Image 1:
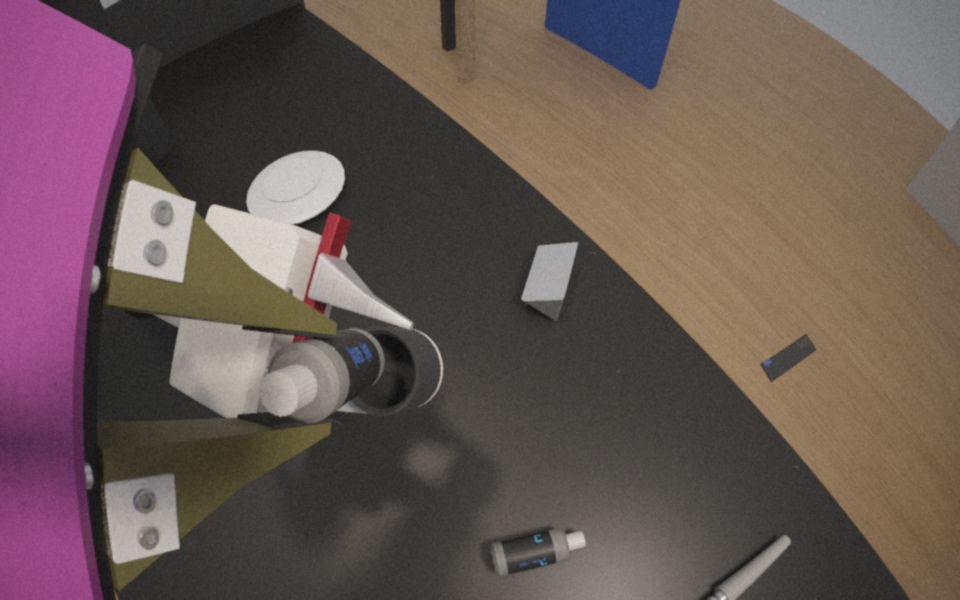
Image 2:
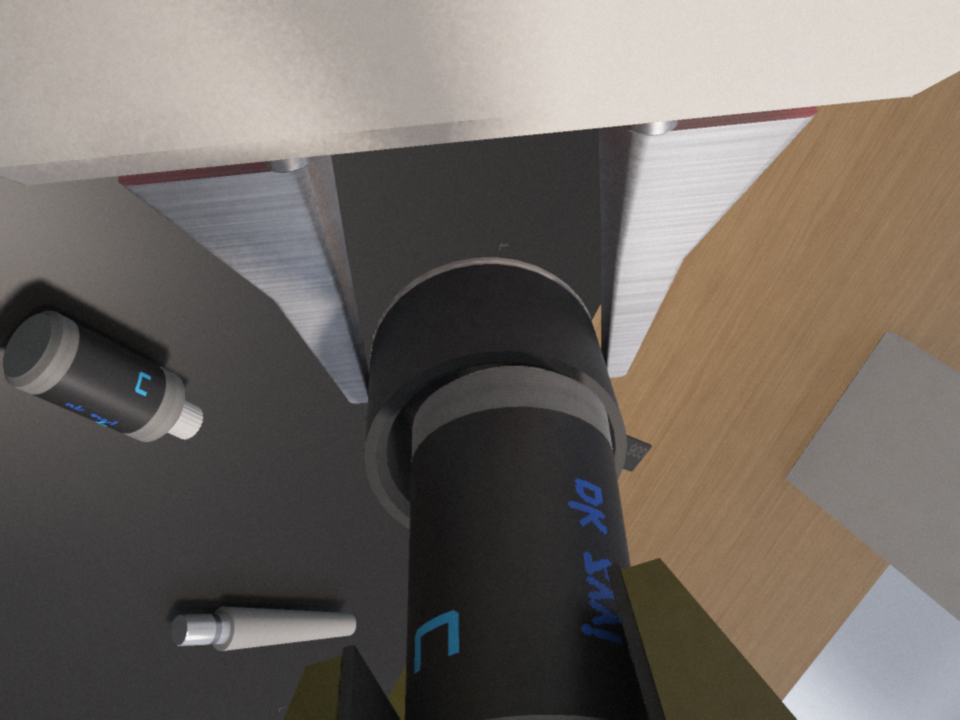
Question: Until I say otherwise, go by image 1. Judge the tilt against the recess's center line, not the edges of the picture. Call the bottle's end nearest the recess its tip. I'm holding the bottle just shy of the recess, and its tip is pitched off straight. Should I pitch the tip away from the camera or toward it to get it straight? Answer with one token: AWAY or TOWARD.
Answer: TOWARD
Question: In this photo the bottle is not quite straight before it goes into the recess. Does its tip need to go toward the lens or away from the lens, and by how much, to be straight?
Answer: Toward the lens, 11.8°
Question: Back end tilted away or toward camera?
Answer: toward
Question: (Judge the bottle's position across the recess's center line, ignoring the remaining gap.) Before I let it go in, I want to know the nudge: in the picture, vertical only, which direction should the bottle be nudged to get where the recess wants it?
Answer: Down
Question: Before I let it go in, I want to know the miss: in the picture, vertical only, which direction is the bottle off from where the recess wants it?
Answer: Up
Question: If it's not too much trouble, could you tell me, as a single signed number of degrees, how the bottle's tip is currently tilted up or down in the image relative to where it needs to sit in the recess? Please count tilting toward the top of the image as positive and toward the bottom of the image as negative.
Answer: +8.1°
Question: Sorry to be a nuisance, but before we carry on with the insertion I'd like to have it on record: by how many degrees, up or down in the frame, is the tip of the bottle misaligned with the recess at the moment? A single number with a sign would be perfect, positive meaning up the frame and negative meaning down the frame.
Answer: +8.1°
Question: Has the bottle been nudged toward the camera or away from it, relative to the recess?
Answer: Away from it
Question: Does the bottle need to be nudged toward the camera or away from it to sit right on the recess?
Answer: Toward it
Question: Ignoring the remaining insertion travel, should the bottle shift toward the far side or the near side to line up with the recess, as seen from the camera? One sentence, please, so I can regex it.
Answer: It should shift toward the near side.
